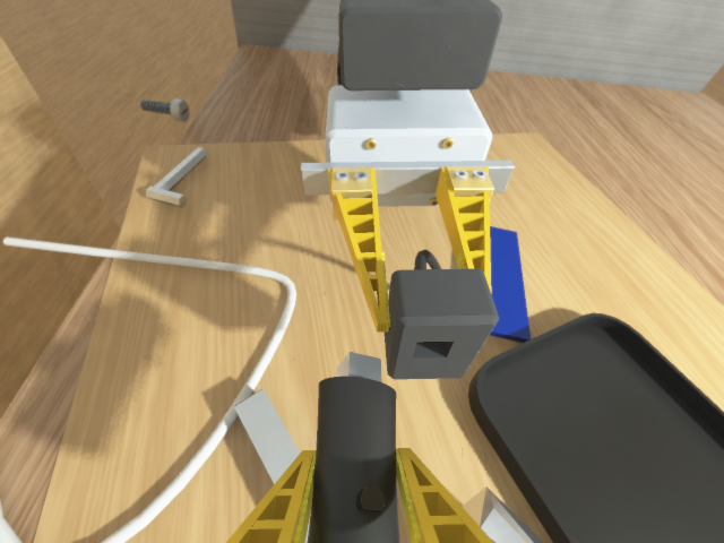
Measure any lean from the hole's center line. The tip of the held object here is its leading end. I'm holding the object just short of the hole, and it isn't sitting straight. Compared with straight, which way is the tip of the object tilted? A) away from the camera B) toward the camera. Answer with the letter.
A

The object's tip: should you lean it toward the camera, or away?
toward

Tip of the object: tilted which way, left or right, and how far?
2° to the right

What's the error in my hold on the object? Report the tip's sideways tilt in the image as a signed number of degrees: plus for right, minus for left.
2°

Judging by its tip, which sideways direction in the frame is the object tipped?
Right

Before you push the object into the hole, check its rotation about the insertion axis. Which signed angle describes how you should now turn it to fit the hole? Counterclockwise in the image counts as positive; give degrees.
+23°

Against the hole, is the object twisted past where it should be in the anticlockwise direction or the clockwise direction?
clockwise

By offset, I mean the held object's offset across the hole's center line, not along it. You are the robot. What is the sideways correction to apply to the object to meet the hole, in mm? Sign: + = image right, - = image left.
+22.5 mm

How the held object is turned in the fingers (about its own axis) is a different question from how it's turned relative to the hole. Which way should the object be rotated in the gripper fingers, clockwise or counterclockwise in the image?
Counterclockwise

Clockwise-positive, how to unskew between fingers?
-24°

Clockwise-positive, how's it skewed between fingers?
+24°
